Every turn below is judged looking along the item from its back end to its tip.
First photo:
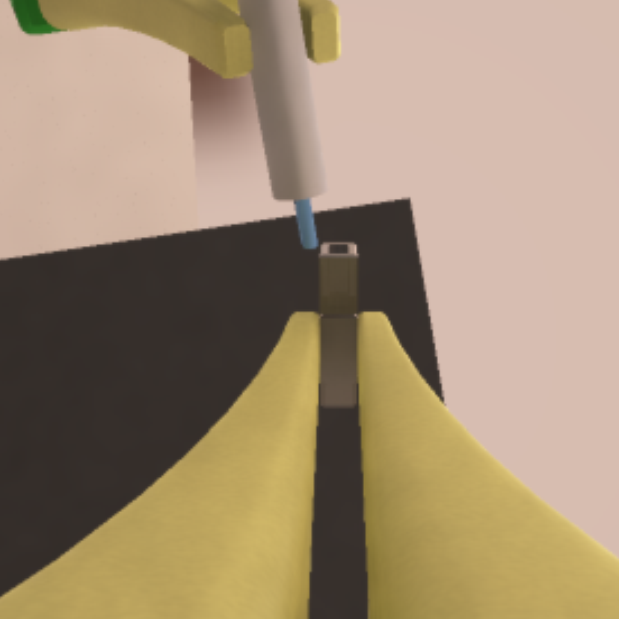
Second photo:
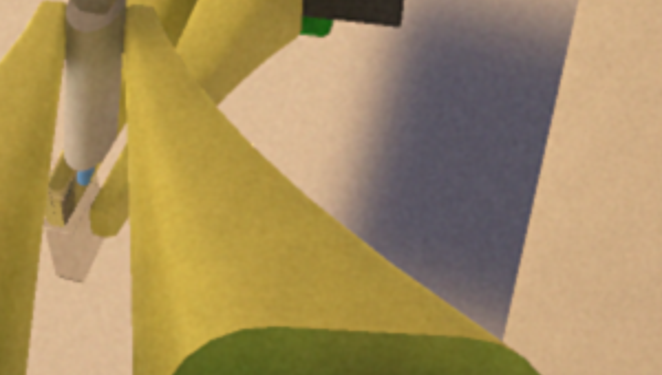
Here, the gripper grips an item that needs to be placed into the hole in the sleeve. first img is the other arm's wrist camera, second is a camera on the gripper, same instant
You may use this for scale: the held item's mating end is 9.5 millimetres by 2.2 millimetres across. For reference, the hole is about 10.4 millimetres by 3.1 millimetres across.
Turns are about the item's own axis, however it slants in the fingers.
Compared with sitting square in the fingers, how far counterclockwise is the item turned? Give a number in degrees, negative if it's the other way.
-14
